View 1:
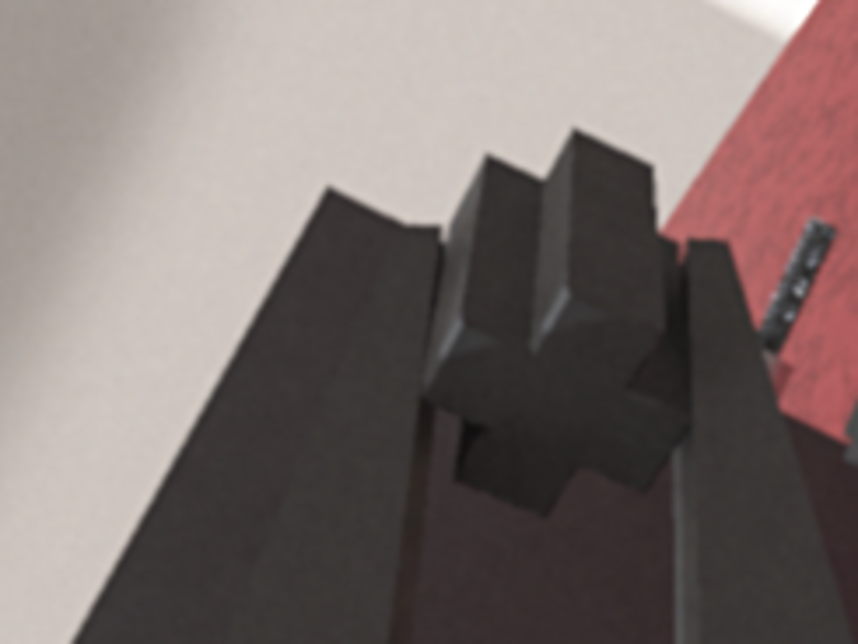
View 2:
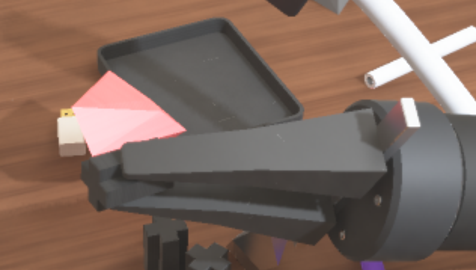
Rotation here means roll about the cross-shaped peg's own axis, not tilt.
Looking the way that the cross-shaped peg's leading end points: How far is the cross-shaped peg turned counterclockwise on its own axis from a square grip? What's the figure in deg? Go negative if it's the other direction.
-24.2
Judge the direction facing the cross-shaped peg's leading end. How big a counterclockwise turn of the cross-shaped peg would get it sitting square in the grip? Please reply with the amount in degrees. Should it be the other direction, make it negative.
-24.2
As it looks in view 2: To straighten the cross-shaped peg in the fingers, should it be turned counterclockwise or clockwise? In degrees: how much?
24.2° clockwise
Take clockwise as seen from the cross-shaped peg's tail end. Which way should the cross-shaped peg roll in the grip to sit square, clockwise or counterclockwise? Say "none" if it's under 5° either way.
Counterclockwise
